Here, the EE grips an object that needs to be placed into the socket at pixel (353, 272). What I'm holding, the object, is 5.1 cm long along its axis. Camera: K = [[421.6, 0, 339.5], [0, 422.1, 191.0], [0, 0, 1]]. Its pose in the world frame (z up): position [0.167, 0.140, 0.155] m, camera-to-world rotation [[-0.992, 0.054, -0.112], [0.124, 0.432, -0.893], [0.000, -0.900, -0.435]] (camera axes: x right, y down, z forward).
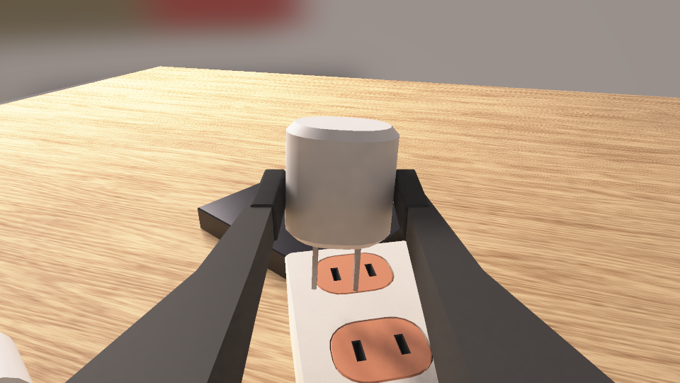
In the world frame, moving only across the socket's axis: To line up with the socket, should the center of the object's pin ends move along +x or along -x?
-x
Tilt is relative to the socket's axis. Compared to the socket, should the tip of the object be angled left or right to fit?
Right.
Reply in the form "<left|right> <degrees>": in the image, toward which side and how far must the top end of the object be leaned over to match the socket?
left 3
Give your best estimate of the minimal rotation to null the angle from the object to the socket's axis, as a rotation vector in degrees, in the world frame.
[-7, 4, 0]
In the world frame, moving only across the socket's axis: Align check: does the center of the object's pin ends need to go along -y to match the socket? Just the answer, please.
yes
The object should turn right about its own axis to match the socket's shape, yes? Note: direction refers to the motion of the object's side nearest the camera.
yes
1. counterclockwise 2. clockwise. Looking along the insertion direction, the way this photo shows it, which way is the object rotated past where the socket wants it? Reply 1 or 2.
2
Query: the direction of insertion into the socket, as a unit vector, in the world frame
[0.00, 0.00, -1.00]
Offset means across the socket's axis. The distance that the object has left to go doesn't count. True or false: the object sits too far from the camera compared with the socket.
False
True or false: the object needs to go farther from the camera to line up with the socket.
True
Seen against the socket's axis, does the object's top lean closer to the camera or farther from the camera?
farther
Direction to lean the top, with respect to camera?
Toward the camera.
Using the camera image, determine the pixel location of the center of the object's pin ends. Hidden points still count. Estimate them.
(334, 285)
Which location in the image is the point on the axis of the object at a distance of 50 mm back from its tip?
(343, 125)
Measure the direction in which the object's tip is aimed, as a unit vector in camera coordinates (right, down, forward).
[-0.05, 0.95, 0.32]
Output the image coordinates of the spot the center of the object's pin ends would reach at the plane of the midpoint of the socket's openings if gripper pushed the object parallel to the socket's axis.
(334, 305)
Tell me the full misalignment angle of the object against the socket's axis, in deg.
8 deg
